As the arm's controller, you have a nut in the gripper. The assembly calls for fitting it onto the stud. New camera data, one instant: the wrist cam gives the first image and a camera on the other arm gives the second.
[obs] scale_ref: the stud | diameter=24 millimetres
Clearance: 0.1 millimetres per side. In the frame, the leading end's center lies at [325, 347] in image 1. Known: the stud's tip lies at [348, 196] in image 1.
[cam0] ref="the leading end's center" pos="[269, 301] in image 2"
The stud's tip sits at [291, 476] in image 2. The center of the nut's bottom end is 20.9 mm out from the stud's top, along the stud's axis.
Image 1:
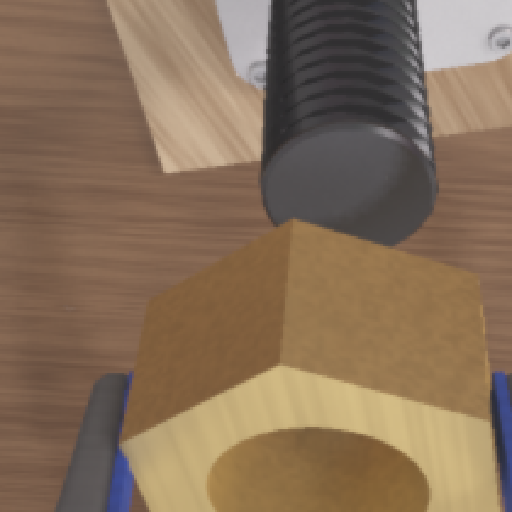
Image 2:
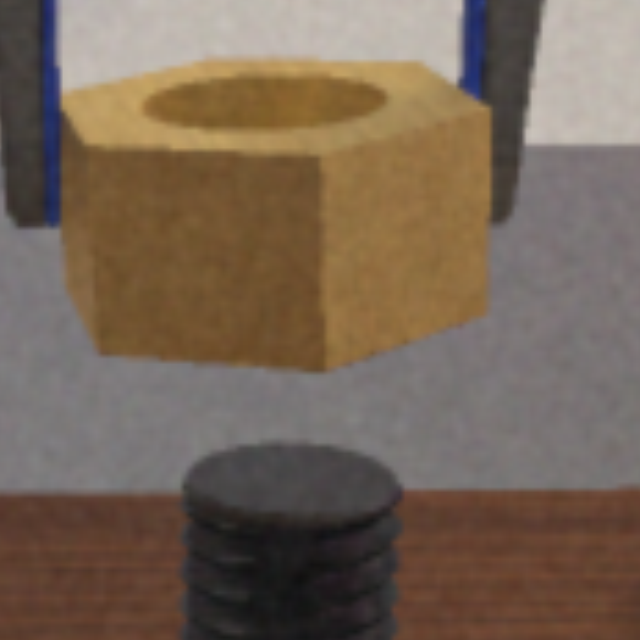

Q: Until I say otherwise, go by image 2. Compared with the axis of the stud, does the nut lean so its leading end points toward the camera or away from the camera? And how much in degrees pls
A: Away, 3°

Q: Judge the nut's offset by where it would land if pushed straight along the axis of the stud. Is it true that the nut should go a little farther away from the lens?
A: Yes

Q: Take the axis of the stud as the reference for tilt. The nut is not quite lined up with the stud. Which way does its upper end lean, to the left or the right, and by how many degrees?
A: To the left, 2°

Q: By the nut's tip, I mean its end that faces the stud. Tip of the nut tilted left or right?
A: Right

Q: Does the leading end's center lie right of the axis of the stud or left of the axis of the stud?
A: Left
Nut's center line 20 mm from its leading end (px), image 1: [318, 490]
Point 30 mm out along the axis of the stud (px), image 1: [354, 370]
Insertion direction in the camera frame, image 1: [0.00, -0.65, 0.76]
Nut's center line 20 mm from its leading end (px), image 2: [263, 105]
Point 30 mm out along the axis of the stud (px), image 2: [297, 198]
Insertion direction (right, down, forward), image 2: [0.01, 0.96, 0.29]
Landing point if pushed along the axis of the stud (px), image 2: [265, 497]
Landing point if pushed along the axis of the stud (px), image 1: [324, 231]

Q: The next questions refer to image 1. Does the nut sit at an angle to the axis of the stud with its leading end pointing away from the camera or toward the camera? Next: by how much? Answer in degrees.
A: Toward, 2°

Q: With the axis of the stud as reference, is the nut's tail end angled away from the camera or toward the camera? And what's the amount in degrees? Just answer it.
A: Away, 2°
